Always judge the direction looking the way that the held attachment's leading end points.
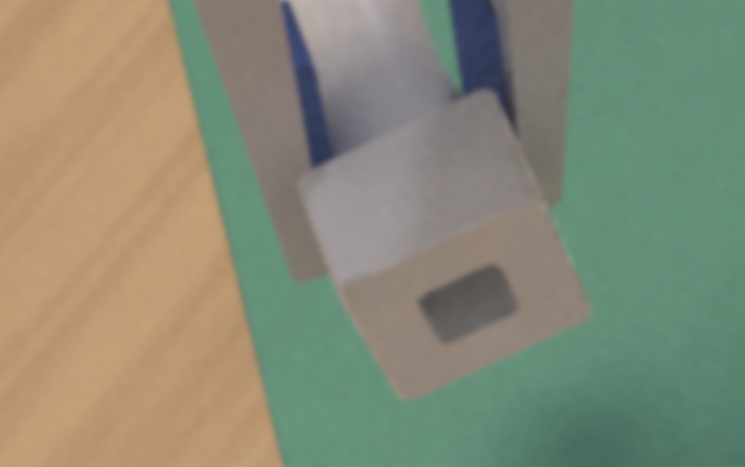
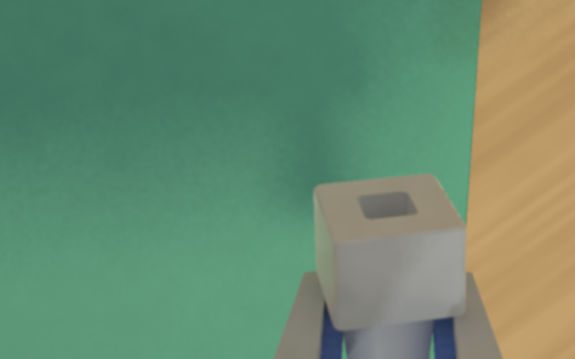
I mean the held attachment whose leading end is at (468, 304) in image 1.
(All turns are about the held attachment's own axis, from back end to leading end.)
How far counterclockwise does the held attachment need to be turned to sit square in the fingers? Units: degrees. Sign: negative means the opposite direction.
12
